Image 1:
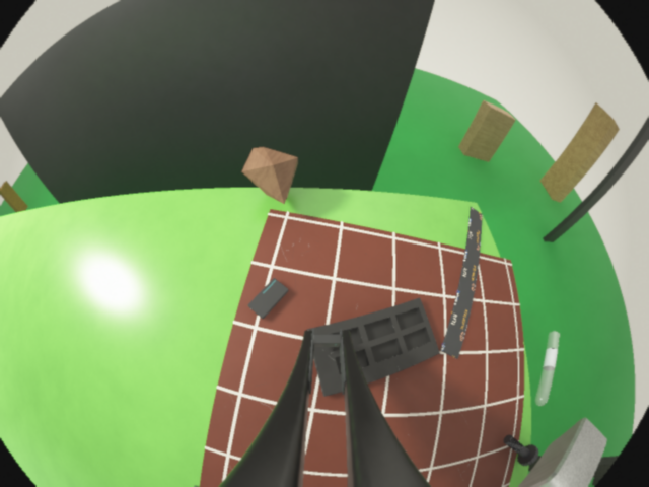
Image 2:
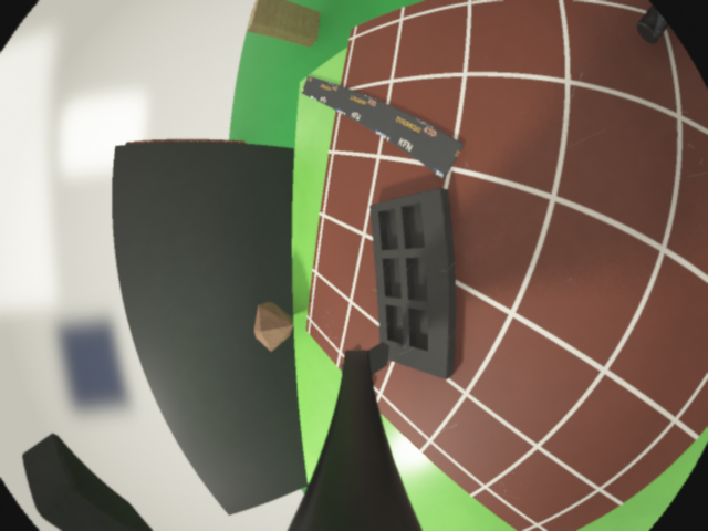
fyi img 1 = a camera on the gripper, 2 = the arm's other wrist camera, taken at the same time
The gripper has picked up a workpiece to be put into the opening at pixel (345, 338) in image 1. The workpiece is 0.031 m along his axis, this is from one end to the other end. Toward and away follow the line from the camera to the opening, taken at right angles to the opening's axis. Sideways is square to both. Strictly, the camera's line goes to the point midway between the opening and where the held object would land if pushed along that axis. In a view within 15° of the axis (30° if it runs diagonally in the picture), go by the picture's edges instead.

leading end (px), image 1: (326, 343)
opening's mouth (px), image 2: (394, 324)
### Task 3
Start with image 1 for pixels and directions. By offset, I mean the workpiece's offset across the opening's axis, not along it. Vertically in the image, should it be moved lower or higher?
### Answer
Higher
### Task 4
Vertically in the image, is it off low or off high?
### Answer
Low
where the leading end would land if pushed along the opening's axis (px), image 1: (325, 344)
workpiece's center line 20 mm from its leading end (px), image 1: (327, 340)
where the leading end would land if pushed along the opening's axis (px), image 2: (395, 348)
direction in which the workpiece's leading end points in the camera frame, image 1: [0.04, 0.49, 0.87]
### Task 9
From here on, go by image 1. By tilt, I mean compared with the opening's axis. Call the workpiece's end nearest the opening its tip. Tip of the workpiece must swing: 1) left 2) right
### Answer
1
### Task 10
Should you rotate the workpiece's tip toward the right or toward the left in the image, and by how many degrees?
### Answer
Toward the left, 7°
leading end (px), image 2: (385, 353)
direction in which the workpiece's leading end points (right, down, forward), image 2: [0.78, -0.23, 0.58]
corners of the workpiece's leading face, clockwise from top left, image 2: (383, 341), (389, 345), (388, 364), (381, 360)
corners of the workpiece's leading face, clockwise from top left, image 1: (315, 339), (337, 339), (337, 346), (315, 346)
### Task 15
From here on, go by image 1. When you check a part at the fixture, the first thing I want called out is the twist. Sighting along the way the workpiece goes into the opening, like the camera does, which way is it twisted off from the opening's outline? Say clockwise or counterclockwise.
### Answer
clockwise
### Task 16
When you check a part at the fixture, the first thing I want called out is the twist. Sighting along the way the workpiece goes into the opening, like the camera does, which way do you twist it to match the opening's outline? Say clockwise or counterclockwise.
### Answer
counterclockwise
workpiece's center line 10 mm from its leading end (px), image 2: (373, 361)
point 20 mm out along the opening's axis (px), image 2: (369, 333)
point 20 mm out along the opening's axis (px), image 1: (352, 334)
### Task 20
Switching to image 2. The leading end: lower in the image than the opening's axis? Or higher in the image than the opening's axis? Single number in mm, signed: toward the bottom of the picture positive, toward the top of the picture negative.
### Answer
13.8
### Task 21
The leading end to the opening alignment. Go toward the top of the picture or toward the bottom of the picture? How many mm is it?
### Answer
13.8 mm up
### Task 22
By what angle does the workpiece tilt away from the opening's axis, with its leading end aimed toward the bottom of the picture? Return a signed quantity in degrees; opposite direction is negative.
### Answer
-6
